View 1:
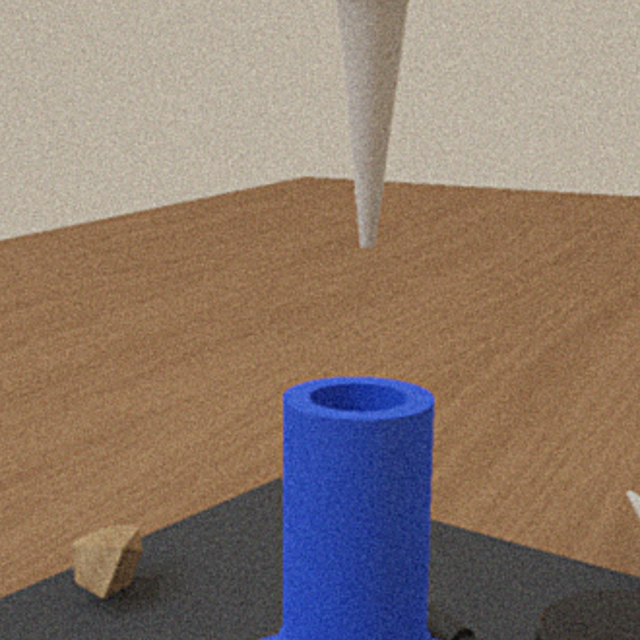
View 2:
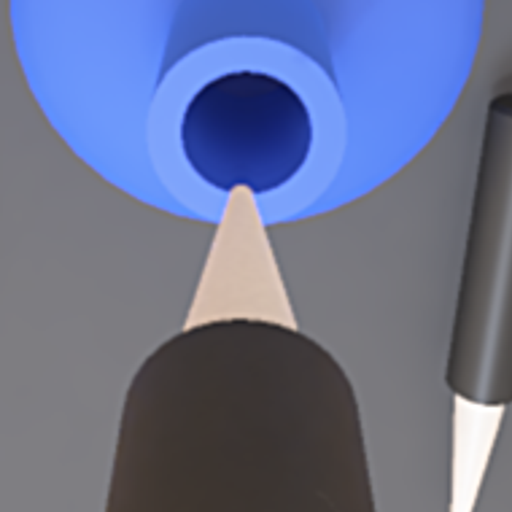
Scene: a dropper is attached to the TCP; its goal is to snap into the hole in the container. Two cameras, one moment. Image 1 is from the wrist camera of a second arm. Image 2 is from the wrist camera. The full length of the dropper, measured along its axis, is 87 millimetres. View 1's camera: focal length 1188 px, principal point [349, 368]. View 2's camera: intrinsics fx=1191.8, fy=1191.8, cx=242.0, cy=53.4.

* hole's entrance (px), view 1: [358, 397]
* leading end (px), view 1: [367, 246]
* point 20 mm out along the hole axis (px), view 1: [361, 248]
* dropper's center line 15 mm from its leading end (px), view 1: [370, 128]
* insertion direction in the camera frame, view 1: [-0.01, 0.97, 0.26]
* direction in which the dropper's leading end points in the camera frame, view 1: [-0.02, 0.96, 0.26]
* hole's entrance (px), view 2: [246, 133]
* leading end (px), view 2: [241, 196]
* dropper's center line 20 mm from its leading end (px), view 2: [240, 310]
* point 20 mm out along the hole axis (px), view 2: [246, 213]
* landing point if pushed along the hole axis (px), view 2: [242, 118]
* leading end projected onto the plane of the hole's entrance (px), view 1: [365, 394]
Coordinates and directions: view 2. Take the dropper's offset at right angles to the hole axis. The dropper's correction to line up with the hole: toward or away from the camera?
Away
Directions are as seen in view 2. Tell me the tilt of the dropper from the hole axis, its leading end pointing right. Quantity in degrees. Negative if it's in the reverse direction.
0
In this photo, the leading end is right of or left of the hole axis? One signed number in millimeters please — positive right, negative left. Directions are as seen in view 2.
0
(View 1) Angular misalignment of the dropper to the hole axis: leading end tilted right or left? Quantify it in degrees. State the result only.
0°
